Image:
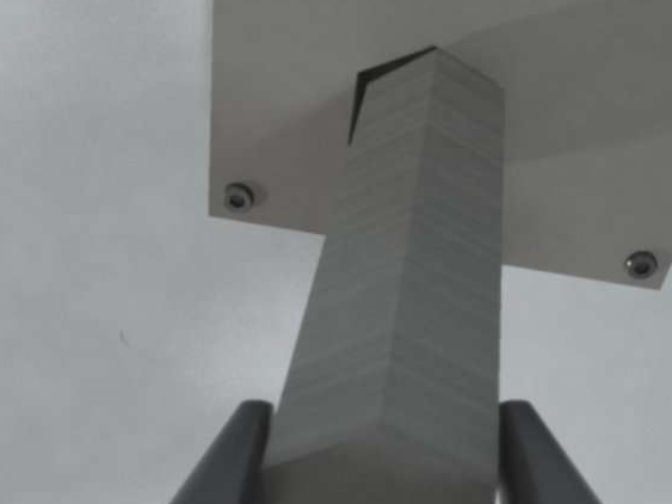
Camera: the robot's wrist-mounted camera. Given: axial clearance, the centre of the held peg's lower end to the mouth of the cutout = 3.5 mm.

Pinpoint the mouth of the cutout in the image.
(420, 121)
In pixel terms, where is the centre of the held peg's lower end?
(434, 123)
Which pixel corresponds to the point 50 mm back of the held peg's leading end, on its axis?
(407, 313)
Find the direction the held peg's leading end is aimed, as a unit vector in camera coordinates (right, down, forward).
[0.11, -0.64, 0.76]
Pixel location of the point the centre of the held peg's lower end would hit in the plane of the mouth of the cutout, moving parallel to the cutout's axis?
(435, 113)
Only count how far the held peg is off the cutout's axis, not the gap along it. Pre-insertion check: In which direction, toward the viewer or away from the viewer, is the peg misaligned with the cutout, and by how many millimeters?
Toward the viewer, 2 mm
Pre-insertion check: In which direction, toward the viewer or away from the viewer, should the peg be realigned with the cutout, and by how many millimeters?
Away from the viewer, 2 mm
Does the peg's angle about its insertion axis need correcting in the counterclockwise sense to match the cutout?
No.
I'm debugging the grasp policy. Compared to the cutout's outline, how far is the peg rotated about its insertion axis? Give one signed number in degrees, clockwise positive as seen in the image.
-9°
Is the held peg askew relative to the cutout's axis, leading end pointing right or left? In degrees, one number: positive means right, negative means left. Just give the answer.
2
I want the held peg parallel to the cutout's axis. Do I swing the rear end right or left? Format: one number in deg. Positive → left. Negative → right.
-2
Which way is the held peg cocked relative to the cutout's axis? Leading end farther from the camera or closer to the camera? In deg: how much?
Farther, 1°
